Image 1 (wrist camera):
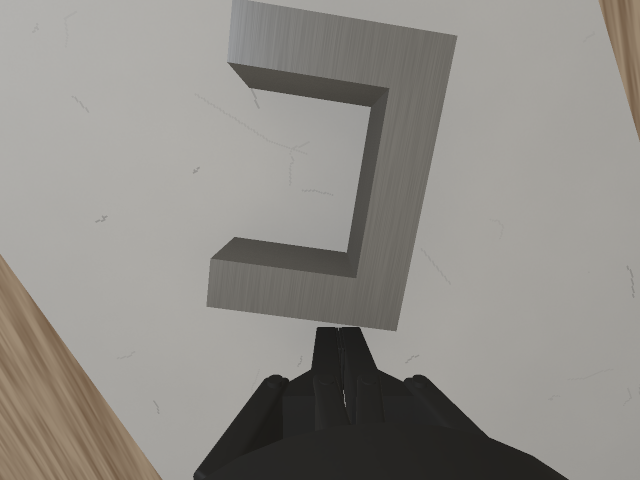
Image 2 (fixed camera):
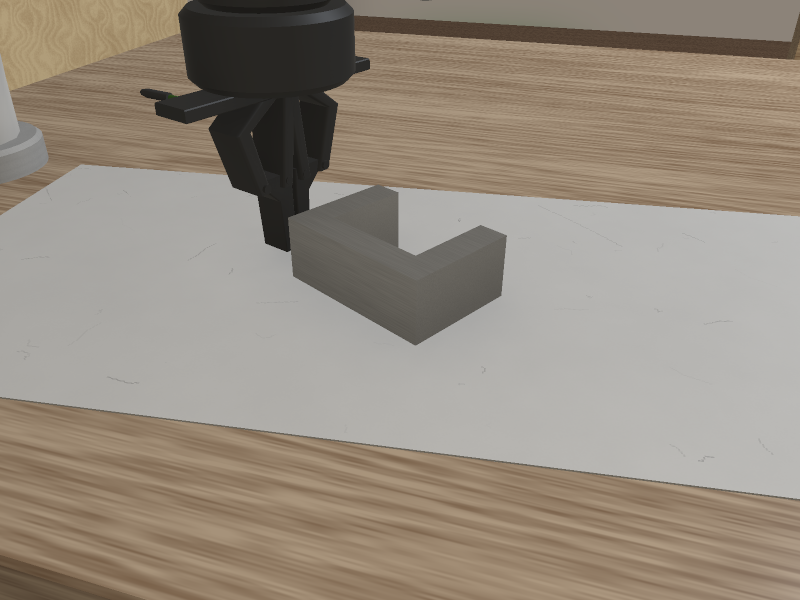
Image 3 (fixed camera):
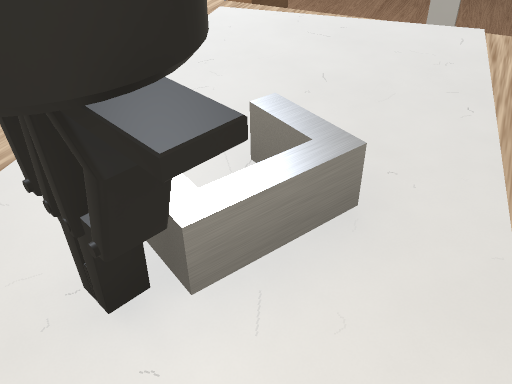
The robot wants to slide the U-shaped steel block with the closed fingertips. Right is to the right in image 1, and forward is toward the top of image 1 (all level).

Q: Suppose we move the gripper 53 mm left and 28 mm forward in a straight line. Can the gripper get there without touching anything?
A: No
